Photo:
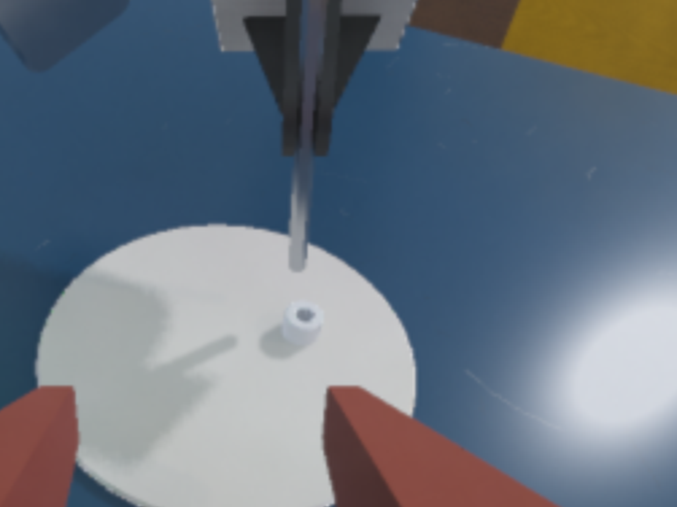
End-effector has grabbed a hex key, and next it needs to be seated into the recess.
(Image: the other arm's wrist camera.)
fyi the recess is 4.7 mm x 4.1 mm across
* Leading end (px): x=297, y=267
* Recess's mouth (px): x=304, y=314
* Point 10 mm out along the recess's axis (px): x=311, y=284
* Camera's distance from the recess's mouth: 15.9 cm
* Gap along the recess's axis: 0.008 m
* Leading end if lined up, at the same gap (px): x=310, y=290
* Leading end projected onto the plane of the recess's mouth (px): x=292, y=291
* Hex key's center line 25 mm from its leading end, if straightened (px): x=315, y=179
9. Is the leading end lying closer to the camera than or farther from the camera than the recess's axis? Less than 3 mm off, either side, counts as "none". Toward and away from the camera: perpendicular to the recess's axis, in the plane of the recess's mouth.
Farther
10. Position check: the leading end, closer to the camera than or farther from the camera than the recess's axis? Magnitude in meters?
0.007 m farther
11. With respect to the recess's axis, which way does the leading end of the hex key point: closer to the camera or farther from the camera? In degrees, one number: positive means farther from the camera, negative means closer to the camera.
-3
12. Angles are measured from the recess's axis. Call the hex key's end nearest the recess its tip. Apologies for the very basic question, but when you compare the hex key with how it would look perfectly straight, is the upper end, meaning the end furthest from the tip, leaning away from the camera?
Yes
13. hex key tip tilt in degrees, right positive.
6
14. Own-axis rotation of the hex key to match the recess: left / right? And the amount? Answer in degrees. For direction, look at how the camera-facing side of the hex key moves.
Unclear from this view: probably between 17 degrees left and 32 degrees right. A closer look or another angle would help.
